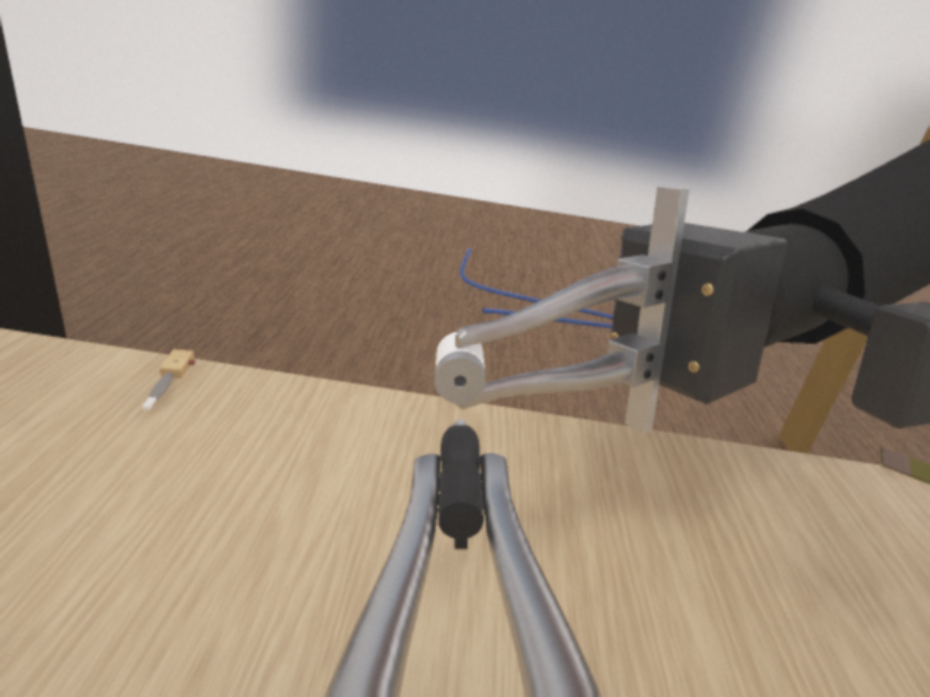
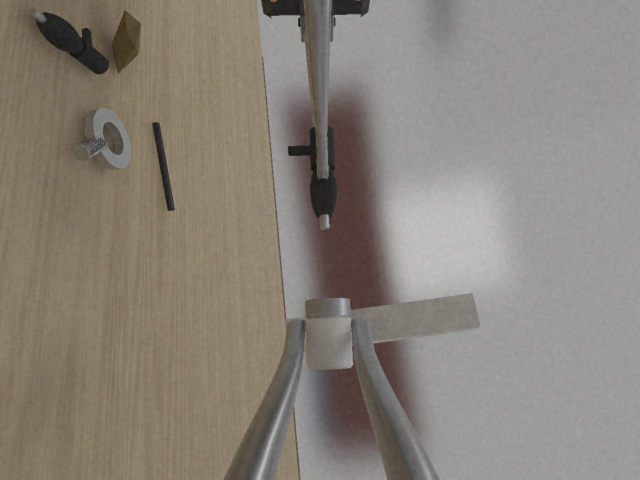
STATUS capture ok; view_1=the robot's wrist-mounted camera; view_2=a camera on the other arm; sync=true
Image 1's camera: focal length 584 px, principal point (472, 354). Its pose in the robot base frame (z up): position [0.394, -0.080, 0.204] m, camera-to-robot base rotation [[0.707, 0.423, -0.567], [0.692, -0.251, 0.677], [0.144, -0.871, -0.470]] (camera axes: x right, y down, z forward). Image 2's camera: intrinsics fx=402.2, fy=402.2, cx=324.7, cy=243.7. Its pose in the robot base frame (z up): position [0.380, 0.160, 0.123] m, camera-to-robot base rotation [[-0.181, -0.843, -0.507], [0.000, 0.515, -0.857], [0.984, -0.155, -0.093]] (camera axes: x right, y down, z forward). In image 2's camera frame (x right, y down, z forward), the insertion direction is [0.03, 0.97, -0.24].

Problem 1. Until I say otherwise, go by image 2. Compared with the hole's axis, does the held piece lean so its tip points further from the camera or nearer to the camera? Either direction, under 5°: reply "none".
none
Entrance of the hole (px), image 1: (460, 381)
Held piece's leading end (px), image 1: (460, 424)
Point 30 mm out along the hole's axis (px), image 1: (460, 428)
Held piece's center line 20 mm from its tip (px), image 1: (460, 464)
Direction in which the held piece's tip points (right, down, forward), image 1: [-0.02, -0.39, 0.92]
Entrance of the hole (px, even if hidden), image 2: (327, 300)
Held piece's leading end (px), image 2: (324, 228)
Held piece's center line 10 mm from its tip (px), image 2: (323, 204)
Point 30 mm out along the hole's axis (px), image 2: (325, 223)
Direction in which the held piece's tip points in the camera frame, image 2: [0.03, 0.97, -0.24]
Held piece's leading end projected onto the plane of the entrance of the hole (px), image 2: (327, 300)
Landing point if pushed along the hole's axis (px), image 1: (459, 382)
